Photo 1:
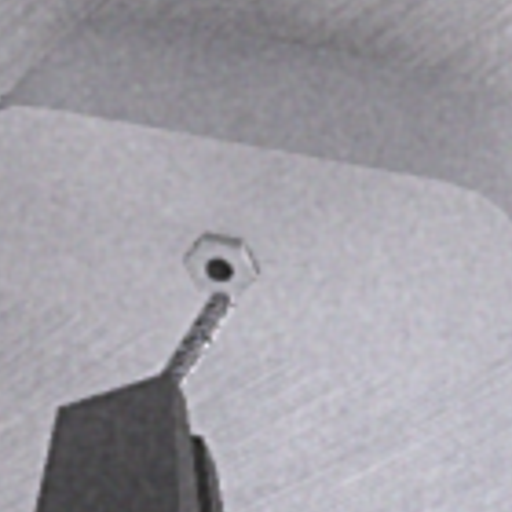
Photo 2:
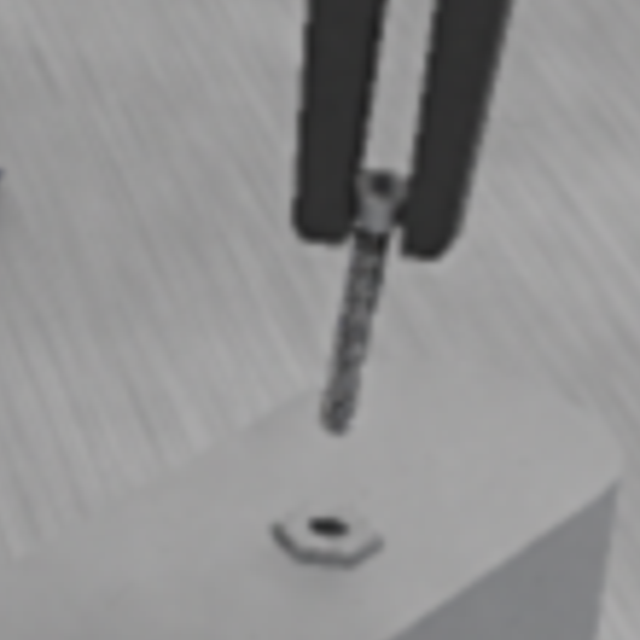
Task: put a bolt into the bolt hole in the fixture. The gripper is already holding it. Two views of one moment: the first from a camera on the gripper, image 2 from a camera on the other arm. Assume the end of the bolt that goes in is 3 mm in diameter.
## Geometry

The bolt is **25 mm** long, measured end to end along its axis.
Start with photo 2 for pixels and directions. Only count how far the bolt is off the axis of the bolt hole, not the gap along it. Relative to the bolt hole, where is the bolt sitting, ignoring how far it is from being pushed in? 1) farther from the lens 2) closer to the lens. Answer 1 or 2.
1

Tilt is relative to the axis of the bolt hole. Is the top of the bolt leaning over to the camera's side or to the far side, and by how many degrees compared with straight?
To the camera's side, 13.9 degrees.

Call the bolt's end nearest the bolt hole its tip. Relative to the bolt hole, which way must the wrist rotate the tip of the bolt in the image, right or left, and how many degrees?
Right, 3.6 degrees
